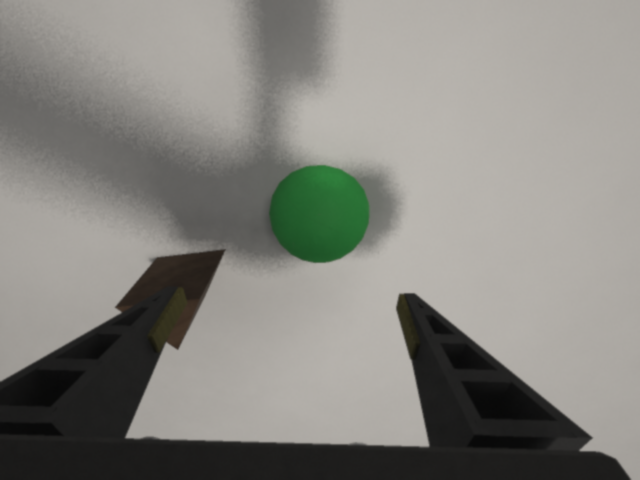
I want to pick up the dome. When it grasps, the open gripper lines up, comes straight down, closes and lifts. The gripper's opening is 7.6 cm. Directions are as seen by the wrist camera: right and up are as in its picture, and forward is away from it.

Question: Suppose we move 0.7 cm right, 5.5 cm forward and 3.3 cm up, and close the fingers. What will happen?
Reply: It's held firmly, and lifts cleanly.

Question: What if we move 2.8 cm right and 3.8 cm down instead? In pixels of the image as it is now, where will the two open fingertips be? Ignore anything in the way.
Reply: [263, 401] and [475, 407]

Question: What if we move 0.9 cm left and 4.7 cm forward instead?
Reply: [210, 277] and [355, 281]

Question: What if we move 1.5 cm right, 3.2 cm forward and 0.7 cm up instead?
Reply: [249, 266] and [411, 270]

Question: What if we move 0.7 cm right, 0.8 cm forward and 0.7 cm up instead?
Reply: [212, 272] and [408, 278]

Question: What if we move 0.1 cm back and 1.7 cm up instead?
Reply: [182, 248] and [396, 254]

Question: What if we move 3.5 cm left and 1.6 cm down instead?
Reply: [88, 338] and [299, 344]

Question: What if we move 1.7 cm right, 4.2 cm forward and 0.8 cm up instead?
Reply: [257, 262] and [407, 266]
